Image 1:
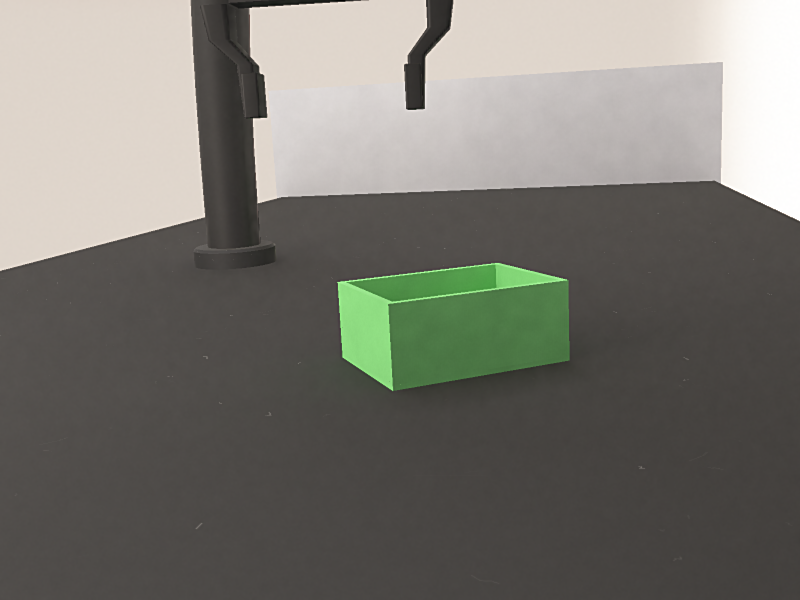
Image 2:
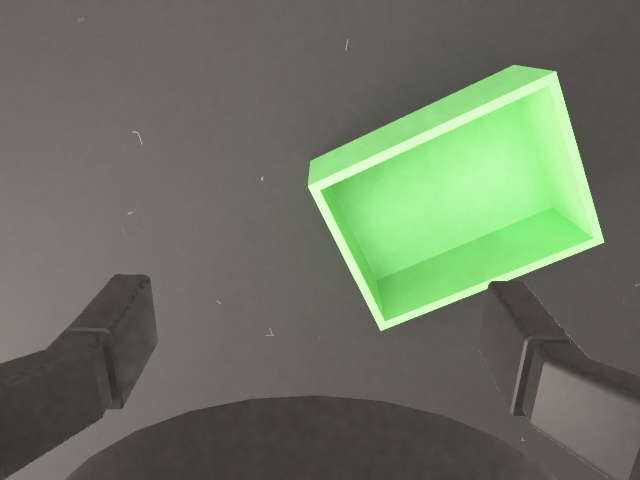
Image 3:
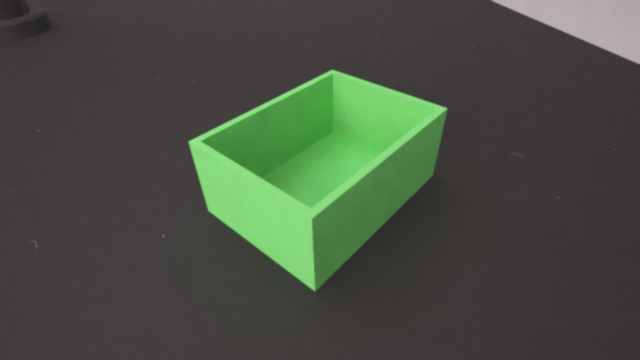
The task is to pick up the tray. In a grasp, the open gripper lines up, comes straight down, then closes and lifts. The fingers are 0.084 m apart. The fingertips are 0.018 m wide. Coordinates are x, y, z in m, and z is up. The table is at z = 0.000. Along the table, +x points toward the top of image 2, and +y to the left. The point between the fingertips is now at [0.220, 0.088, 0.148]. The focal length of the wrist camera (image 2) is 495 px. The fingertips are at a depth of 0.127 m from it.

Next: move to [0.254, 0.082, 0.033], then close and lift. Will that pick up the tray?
No

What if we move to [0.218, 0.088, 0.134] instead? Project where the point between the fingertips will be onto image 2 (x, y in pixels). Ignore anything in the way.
[319, 292]

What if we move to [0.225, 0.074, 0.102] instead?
[362, 230]

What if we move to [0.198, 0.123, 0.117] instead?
[215, 320]

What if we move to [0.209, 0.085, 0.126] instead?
[329, 304]
